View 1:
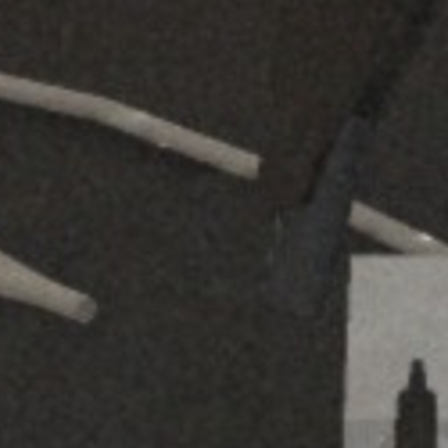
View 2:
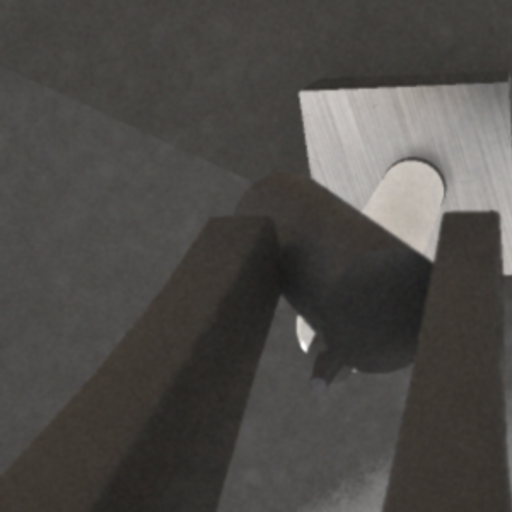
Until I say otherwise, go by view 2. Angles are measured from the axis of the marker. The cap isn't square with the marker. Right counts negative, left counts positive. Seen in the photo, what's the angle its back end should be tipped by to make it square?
29°

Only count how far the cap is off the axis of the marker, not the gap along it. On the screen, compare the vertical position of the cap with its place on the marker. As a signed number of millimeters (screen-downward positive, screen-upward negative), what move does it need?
+20.2 mm

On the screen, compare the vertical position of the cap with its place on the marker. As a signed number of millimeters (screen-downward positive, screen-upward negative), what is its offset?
-20.2 mm

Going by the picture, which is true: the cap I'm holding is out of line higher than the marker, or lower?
higher

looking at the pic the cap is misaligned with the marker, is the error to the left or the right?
to the left

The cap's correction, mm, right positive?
0.6 mm

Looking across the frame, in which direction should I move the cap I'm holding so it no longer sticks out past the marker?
To the right.
